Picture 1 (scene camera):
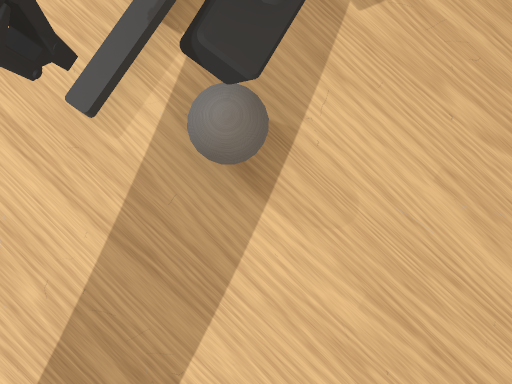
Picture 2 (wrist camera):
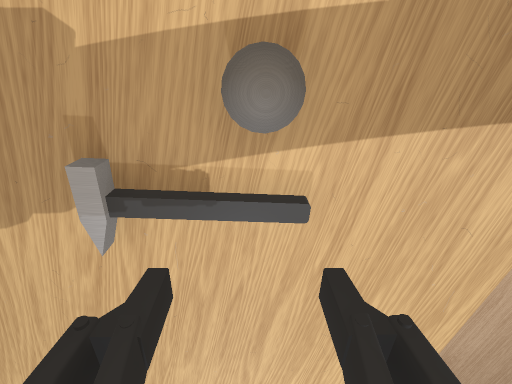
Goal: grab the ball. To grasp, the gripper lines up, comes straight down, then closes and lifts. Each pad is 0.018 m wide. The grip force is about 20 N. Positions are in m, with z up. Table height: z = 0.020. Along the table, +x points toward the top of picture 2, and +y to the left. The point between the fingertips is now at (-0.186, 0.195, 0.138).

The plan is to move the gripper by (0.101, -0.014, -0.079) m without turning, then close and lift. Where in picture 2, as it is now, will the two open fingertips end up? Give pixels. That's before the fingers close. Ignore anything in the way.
(208, 45) and (328, 49)

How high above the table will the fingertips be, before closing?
0.039 m

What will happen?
It slips out as the fingers close.
